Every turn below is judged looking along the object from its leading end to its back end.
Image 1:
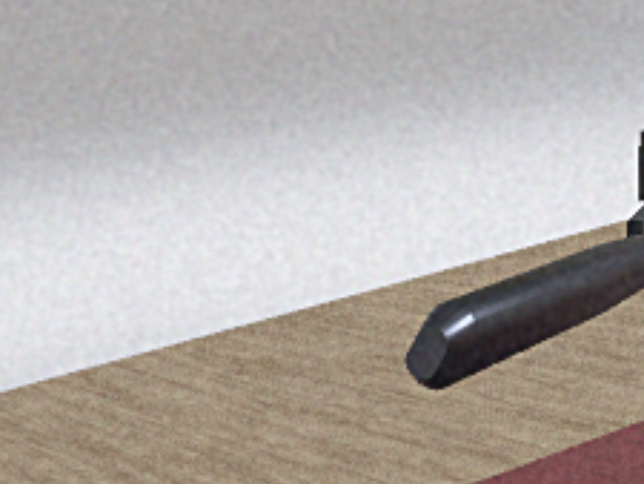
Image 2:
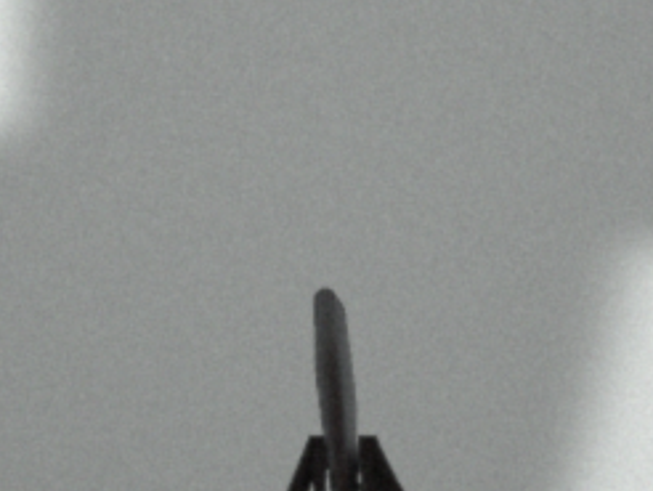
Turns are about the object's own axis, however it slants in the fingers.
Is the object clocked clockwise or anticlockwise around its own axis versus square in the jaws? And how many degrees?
clockwise, 30°
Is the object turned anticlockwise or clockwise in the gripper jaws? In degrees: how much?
clockwise, 30°
